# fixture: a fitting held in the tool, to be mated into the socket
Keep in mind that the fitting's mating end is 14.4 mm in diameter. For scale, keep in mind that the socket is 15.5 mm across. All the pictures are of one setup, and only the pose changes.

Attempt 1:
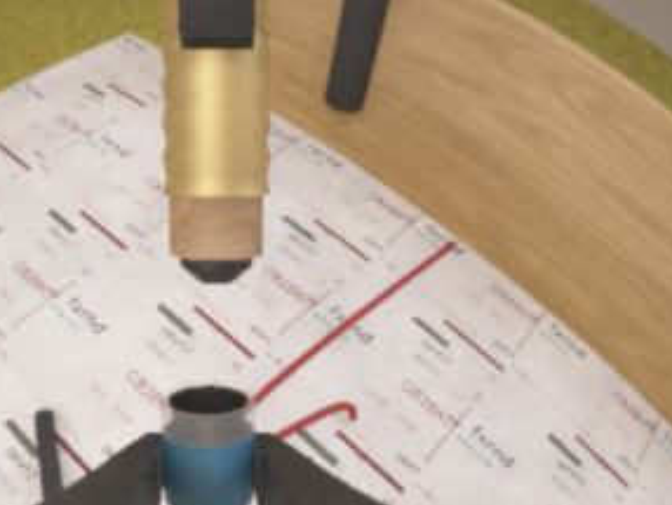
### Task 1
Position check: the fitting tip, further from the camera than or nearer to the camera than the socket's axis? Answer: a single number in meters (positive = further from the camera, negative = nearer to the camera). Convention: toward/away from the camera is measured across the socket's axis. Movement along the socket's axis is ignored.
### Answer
0.0000
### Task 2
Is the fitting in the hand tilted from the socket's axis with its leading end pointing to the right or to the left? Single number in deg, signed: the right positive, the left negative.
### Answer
0
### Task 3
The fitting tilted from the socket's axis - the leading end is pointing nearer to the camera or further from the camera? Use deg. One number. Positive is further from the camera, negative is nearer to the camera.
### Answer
-1
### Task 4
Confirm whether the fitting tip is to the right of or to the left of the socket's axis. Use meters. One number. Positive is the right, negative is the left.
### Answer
0.0018
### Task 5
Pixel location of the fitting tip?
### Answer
(216, 282)
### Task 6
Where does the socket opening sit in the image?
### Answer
(208, 399)

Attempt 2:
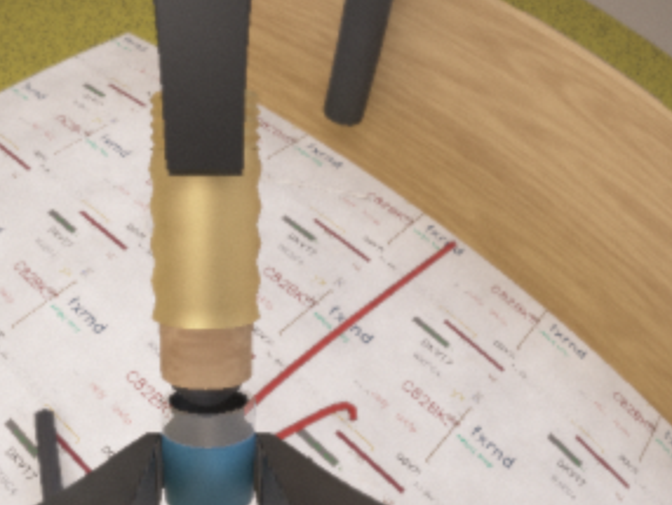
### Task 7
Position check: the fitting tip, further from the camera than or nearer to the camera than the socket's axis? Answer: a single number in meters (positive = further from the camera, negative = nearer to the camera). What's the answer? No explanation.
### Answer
-0.0049
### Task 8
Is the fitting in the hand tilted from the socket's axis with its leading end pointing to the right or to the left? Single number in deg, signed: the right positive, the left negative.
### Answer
0
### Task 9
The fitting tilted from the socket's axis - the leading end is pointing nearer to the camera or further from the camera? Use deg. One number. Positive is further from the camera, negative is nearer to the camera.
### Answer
0
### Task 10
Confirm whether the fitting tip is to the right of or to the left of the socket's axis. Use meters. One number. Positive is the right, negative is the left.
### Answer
-0.0003
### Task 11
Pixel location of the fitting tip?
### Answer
(206, 399)
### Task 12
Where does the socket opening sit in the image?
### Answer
(208, 399)

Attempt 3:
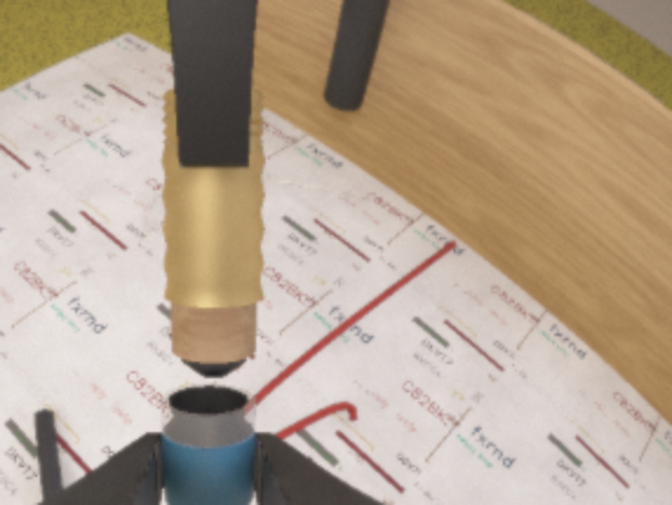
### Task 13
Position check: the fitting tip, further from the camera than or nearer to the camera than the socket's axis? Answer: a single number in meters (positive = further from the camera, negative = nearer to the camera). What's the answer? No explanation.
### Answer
0.0066
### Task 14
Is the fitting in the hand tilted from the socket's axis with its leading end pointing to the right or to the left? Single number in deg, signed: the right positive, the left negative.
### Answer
0
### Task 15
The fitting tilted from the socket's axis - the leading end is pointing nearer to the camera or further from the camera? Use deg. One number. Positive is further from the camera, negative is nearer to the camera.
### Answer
2
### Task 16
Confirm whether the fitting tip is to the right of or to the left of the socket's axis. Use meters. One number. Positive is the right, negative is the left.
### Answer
0.0013
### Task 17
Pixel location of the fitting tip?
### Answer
(213, 373)
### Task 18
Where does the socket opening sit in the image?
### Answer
(208, 399)

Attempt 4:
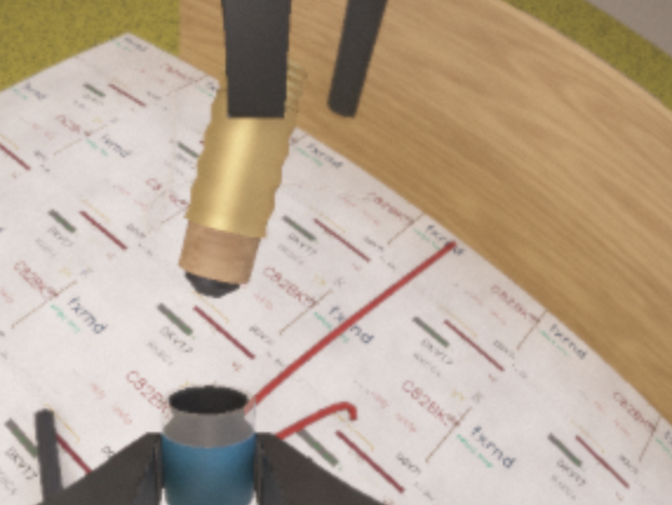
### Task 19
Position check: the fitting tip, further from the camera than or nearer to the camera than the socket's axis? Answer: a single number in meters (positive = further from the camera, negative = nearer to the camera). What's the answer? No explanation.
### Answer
0.0309
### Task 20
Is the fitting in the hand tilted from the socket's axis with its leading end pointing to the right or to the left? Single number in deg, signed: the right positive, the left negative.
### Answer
-14
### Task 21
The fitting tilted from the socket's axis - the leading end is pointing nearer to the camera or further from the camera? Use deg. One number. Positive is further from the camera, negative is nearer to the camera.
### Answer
1
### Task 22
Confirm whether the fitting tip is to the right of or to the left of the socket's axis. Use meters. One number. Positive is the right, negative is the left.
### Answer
0.0002
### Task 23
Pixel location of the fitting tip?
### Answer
(208, 294)
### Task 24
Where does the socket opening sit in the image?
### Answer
(208, 399)

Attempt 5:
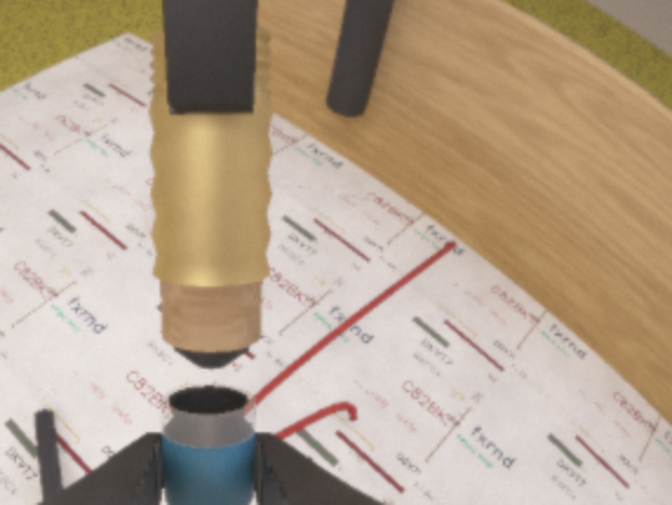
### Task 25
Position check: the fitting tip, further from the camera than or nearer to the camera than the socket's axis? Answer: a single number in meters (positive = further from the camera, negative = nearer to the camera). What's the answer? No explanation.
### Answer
-0.0114
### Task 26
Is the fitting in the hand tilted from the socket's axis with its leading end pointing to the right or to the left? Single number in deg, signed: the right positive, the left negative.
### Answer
0
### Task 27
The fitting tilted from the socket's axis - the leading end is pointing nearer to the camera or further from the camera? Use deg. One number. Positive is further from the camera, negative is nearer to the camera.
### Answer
4
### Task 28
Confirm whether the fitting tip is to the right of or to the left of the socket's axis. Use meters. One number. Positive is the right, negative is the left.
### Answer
0.0007
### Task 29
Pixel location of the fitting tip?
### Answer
(211, 363)
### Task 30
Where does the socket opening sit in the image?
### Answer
(208, 399)

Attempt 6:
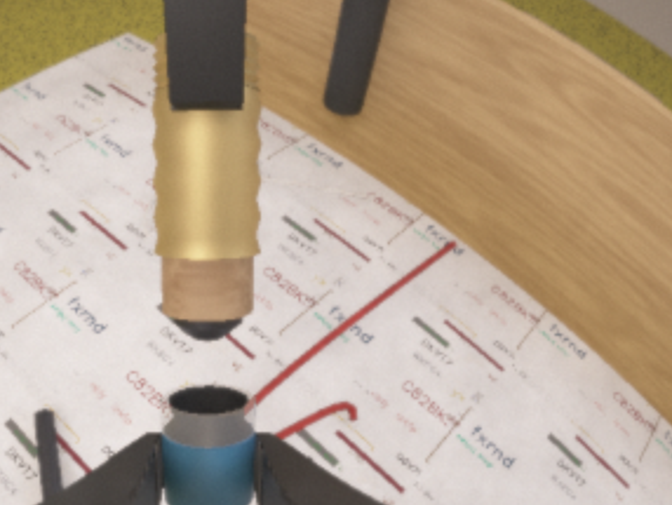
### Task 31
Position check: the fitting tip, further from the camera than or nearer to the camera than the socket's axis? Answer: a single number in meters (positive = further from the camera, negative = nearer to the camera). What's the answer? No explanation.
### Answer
0.0000
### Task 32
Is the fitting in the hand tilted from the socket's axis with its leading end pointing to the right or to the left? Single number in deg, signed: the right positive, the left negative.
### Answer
0
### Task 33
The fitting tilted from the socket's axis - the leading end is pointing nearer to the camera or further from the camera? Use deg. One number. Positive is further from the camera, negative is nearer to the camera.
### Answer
0
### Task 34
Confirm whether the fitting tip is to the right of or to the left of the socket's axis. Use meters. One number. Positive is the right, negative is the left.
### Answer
0.0000
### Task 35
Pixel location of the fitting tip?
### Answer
(207, 337)
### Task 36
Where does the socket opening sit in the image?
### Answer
(208, 399)

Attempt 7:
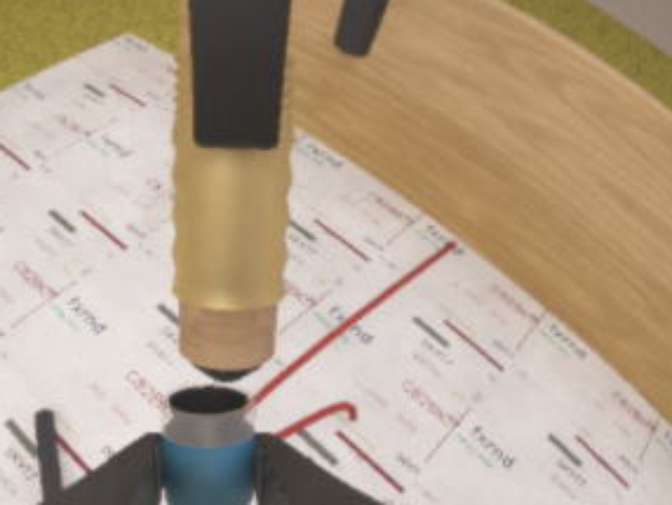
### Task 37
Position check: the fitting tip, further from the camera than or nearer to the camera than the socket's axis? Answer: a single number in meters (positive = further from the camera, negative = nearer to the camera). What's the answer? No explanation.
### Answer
-0.0080
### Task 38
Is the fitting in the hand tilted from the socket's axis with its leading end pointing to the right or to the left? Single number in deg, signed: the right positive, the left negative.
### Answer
-1
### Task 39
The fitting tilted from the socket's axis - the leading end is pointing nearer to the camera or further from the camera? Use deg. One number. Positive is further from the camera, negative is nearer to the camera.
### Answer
7
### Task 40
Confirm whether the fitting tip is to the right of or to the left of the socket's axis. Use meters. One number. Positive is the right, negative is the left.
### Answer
0.0037
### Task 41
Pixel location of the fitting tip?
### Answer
(226, 375)
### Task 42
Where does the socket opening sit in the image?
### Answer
(208, 399)

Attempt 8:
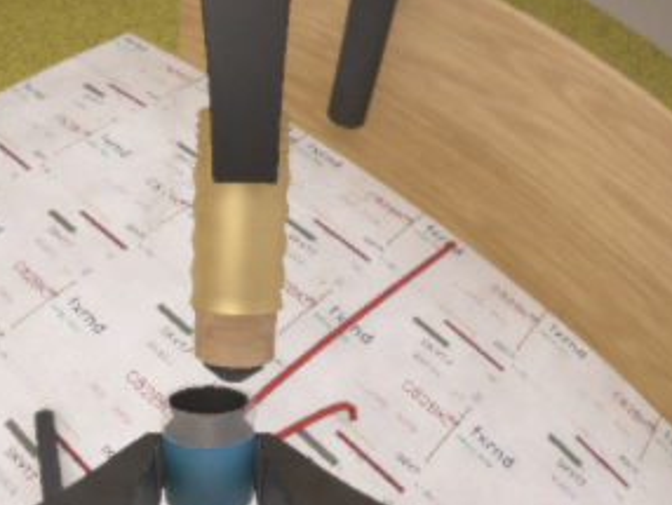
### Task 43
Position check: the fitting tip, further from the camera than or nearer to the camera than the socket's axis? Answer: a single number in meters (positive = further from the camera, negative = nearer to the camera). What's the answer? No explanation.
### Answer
0.0128
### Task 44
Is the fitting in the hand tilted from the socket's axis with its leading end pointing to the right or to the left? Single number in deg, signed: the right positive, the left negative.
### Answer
-2
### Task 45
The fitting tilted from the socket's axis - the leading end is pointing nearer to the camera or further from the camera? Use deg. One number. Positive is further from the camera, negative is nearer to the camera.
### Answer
0
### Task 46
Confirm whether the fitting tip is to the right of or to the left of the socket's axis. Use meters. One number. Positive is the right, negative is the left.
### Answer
0.0055
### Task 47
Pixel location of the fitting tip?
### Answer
(232, 378)
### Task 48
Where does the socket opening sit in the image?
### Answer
(208, 399)
